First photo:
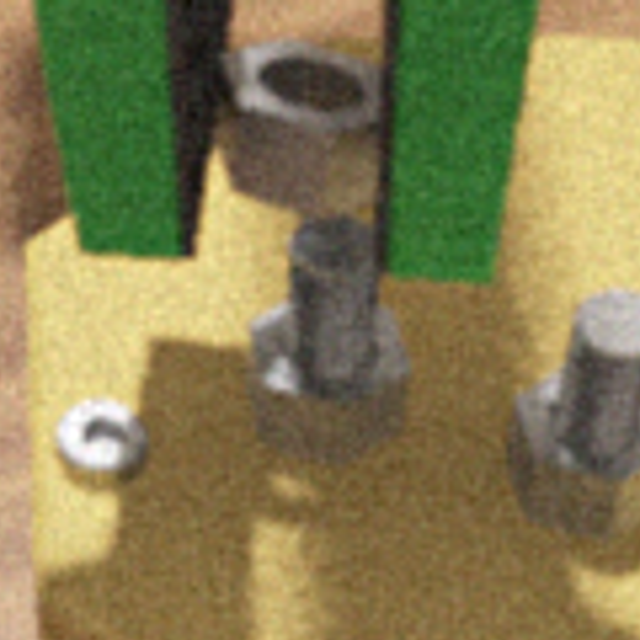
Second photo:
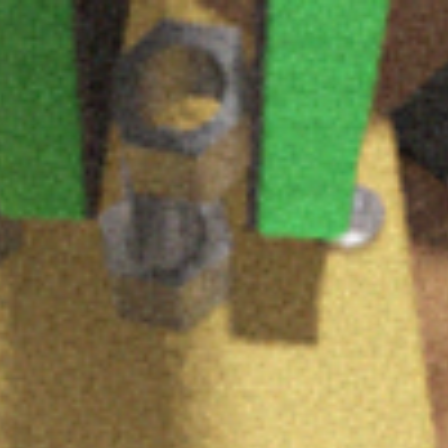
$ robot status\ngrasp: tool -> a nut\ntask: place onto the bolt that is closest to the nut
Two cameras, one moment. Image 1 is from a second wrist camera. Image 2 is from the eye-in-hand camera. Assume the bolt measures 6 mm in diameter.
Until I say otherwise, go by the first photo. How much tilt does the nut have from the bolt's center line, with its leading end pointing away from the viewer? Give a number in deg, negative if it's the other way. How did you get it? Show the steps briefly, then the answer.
If it were straight, the nut would be seen about 56° from end-on
It's seen about 65° from end-on
Its top leans 65 - 56 = 9° away from the viewer, so its leading end points toward the viewer
Answer: -9
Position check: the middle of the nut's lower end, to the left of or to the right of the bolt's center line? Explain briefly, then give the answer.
Leading end at [298, 175], bolt at [336, 242]
Gap along the axis ≈ 2.9 mm
Pushed straight on, it lands at [295, 221]
Its miss has a component of 41.7 px to the left
Scale that way ≈ 16.33 px/mm
Offset = 41.7 / 16.33 = 2.6 mm
Answer: left
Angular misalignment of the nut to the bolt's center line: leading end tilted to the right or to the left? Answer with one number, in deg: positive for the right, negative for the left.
-5
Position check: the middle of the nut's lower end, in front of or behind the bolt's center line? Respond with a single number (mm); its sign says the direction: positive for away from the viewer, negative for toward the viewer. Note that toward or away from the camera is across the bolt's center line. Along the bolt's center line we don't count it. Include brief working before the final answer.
The first photo: leading end at [298, 175], bolt at [336, 242]
The second photo: leading end at [190, 139], bolt at [159, 154]
Let g be the gap along the axis, d the offset away from the first photo's camera, and s the offset to the right in the first photo
s ≈ -2.6 mm
In the first photo it looks 3.3 mm out along the axis: 0.81 g + 0.59 d + 0.01 s = 3.3
In the second photo it looks 0.7 mm out along the axis: 0.72 g - 0.69 d + 0.08 s = 0.7
Solving: g = 2.9 mm, d = 1.7 mm
Answer: +1.7
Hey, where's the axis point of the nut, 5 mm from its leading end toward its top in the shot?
[311, 85]
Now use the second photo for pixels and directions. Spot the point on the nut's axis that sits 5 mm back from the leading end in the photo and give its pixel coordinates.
[180, 88]
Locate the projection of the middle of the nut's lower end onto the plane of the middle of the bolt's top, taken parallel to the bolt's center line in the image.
[192, 173]
